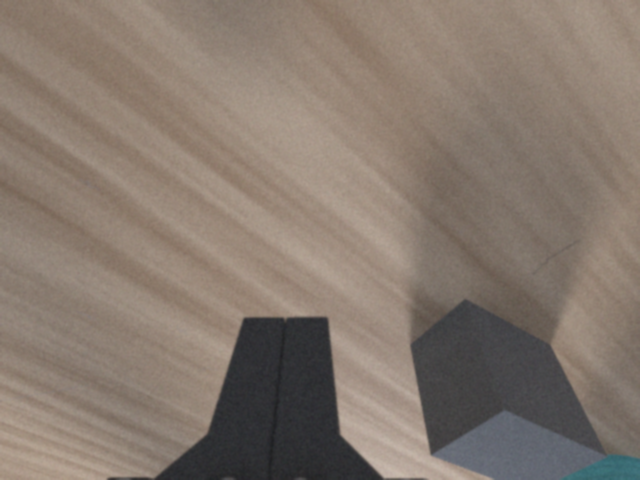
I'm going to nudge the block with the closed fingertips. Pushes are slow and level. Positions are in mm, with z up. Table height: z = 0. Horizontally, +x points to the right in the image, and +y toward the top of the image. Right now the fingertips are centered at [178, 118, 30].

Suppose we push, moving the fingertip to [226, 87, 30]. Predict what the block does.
It slides along with almost no turn.

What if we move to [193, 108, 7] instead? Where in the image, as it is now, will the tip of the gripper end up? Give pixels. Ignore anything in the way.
[348, 298]

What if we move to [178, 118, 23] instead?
[290, 313]

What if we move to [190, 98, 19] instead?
[338, 355]

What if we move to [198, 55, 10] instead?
[358, 417]

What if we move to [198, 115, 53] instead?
[389, 446]

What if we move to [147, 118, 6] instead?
[175, 266]
